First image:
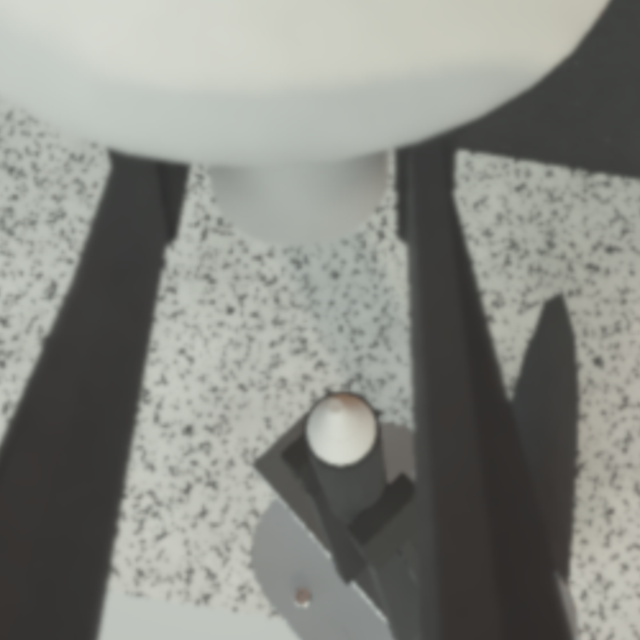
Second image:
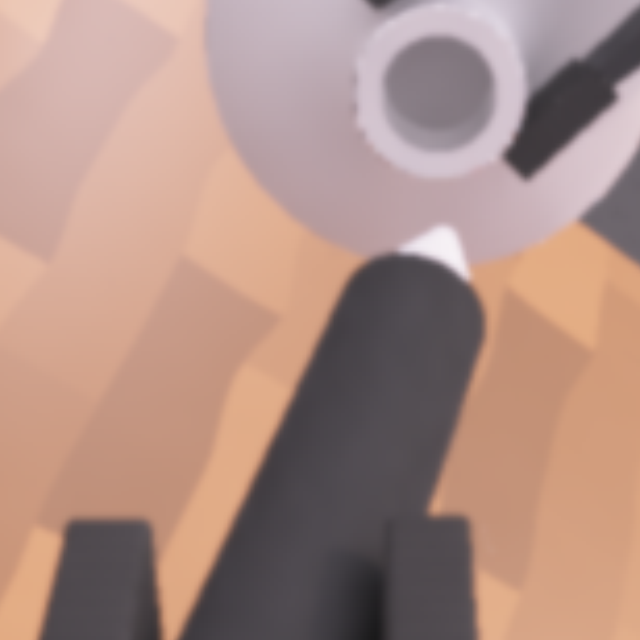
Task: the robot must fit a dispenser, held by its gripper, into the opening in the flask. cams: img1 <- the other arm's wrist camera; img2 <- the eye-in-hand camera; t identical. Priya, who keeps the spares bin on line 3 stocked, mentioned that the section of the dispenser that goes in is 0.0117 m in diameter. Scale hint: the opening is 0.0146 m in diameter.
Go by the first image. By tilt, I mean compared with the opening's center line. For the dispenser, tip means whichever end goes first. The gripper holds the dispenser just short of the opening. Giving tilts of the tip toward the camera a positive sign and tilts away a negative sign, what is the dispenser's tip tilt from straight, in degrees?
+16°

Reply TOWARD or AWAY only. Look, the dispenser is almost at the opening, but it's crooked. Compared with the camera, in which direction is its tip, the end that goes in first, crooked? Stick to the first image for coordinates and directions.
TOWARD

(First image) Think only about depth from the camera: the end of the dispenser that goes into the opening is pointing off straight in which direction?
Toward the camera

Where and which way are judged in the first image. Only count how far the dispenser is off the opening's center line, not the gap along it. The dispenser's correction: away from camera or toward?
Toward the camera.

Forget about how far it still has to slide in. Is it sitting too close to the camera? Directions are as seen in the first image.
No

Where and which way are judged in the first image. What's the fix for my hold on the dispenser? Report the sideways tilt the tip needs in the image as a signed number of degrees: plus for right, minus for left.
3°

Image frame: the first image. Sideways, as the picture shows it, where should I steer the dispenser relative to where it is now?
Further left

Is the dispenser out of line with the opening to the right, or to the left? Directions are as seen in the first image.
right

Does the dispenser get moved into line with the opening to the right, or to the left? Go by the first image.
left
